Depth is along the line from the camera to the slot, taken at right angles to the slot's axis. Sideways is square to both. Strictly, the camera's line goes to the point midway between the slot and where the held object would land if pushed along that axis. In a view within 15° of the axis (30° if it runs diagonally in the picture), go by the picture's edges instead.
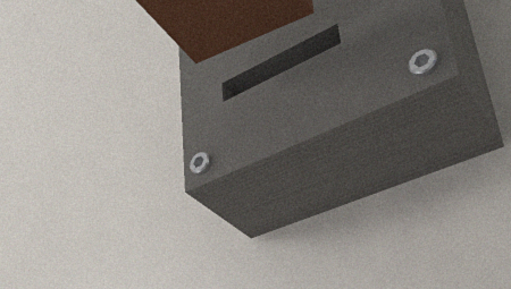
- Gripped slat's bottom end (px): (252, 33)
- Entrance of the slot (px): (277, 64)
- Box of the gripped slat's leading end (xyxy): [195, 0, 314, 64]
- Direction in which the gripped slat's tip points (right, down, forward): [0.56, 0.30, 0.77]
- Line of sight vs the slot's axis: 47°
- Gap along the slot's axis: 12.8 mm
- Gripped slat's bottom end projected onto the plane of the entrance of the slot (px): (281, 64)

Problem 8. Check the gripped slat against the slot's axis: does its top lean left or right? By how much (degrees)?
3° right

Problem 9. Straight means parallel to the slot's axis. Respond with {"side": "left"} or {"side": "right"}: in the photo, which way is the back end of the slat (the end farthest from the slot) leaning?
{"side": "right"}

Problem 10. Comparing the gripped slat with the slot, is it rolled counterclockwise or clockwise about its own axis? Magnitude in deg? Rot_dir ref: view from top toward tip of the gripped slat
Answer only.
2° clockwise

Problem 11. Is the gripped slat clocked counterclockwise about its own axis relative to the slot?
No

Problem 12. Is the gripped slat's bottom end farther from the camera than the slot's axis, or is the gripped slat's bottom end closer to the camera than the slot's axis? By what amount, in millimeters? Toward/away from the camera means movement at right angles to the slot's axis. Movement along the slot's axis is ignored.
0.9 mm closer

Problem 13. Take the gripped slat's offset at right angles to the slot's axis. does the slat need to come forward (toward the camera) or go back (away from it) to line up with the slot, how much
back, 0.9 mm

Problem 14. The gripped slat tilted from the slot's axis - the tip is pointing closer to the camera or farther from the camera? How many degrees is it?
6° farther

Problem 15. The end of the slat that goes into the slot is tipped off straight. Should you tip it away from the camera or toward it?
toward
